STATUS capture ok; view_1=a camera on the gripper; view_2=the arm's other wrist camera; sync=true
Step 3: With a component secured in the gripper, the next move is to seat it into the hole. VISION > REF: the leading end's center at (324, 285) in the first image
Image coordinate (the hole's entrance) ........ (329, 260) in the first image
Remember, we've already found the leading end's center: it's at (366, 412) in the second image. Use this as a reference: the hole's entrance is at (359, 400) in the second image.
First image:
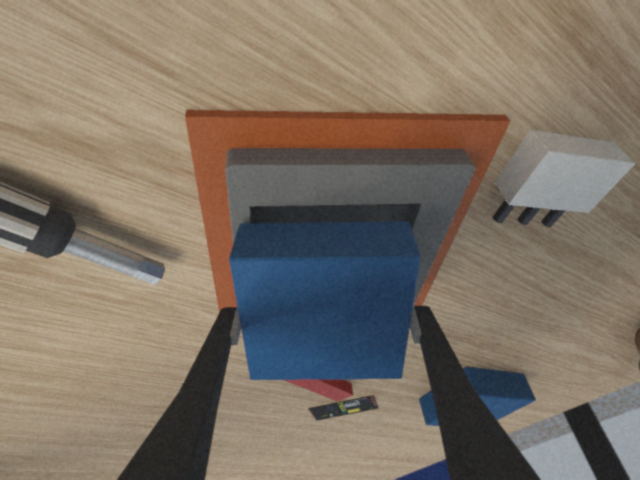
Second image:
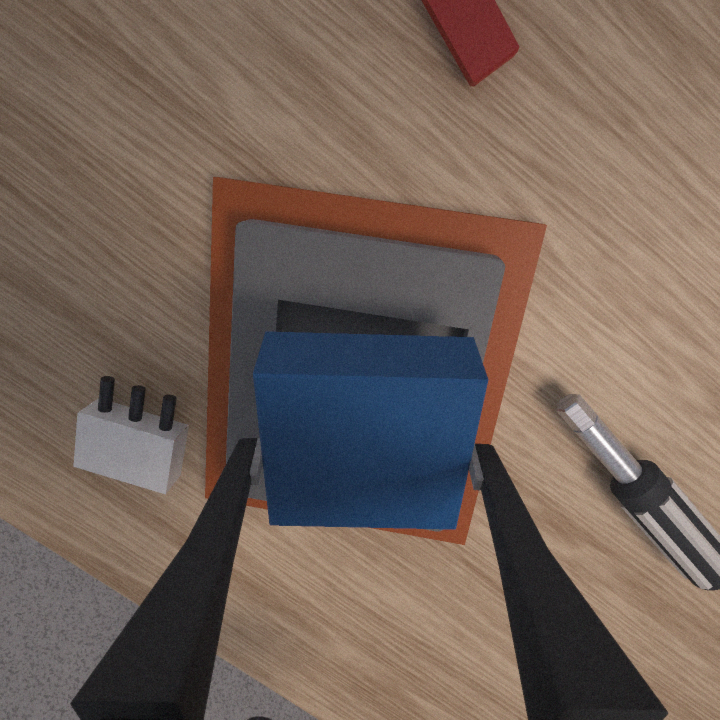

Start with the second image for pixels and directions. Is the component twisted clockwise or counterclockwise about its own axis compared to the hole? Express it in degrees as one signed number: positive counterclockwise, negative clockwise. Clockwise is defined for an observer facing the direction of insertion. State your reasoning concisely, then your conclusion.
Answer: Across its leading end, its midline runs from (275, 410) to (456, 414)
Matched to the hole, that would run from (274, 404) to (454, 420)
So it's rolled about 5° counterclockwise
Answer: 5

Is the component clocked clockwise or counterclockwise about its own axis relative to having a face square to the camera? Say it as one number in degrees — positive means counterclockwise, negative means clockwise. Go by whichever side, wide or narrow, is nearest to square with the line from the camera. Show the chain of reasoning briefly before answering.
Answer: Across its leading end, its midline runs from (275, 410) to (456, 414)
Square to the camera, that would run from (275, 413) to (456, 411)
So it's rolled about 3° clockwise
Answer: -3

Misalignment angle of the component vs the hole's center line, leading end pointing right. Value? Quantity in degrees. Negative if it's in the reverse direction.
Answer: -9

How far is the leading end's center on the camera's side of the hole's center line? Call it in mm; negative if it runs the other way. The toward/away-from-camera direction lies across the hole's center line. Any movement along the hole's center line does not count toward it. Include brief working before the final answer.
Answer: The second image: leading end at (366, 412), hole at (359, 400)
The first image: leading end at (324, 285), hole at (329, 260)
Let g be the gap along the axis, d the offset away from the second image's camera, and s the offset to the right in the second image
s ≈ 2.8 mm
In the second image it looks 3.1 mm out along the axis: 0.43 g + 0.9 d - 0.02 s = 3.1
In the first image it looks 9.4 mm out along the axis: 0.78 g - 0.6 d - 0.17 s = 9.4
Solving: g = 11.2 mm, d = -1.9 mm
Answer: 1.9

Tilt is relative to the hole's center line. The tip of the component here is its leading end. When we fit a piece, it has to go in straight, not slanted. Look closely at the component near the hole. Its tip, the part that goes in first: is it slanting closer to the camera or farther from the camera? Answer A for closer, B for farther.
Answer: A
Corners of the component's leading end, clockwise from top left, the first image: (242, 224), (406, 222), (392, 336), (258, 337)
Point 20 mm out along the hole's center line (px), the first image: (336, 302)
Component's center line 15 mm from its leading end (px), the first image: (325, 313)
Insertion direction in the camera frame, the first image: [-0.11, -0.74, 0.66]
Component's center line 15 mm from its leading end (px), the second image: (366, 446)
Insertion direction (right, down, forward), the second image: [0.11, -0.34, 0.93]
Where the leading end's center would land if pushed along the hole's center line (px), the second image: (369, 397)
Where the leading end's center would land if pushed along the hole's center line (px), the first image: (321, 263)
